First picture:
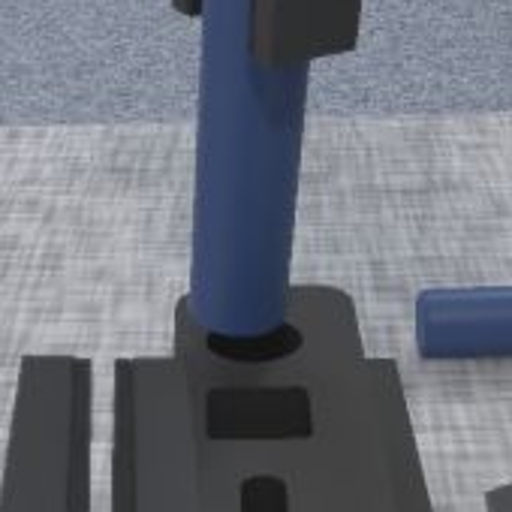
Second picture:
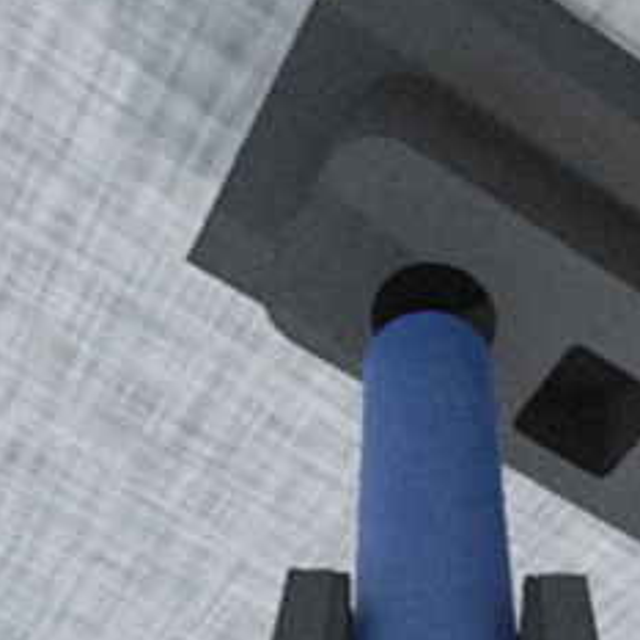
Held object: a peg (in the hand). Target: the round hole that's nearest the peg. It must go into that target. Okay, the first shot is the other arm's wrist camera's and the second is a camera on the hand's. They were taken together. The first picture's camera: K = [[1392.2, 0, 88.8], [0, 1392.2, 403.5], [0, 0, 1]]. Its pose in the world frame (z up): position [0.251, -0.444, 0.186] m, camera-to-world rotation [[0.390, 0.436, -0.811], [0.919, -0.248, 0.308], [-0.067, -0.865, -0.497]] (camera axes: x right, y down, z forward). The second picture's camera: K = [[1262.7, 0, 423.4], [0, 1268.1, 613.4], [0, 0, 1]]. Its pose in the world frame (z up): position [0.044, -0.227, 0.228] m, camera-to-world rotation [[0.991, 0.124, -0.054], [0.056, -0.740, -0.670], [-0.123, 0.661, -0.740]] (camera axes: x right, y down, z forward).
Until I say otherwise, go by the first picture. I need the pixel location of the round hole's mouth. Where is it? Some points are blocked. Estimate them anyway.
(253, 339)

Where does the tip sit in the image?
(237, 313)

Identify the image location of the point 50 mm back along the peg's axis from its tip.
(253, 76)

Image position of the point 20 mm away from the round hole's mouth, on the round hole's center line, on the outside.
(253, 248)

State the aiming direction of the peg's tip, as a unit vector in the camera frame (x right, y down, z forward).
[0.00, 0.80, 0.60]

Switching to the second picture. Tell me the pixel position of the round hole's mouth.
(433, 321)

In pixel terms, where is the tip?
(428, 366)

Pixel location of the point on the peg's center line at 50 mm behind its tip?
(433, 580)

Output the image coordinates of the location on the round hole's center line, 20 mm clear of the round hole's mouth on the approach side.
(417, 390)

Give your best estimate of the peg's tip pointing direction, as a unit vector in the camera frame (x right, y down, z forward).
[-0.01, -0.66, 0.75]

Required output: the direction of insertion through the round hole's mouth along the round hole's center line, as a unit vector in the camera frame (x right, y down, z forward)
[0.12, -0.66, 0.74]

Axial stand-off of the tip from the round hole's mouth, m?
0.0068 m

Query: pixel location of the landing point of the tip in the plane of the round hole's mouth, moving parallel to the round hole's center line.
(433, 343)

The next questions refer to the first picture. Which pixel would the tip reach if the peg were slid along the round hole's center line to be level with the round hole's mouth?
(237, 344)

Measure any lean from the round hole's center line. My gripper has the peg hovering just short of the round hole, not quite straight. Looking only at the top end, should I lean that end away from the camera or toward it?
Away from the camera.

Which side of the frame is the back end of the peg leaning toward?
Right

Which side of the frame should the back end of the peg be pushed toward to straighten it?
Left

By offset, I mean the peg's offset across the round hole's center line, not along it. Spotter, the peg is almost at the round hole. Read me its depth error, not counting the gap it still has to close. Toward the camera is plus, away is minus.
+2.0 mm

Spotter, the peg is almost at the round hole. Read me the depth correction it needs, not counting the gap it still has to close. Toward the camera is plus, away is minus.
-2.0 mm

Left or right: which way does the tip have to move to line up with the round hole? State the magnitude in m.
Right, 0.0033 m

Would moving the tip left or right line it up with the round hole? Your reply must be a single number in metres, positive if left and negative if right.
-0.0033

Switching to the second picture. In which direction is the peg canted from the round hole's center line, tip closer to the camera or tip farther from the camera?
Farther

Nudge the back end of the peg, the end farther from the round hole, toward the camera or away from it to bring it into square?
Away from it
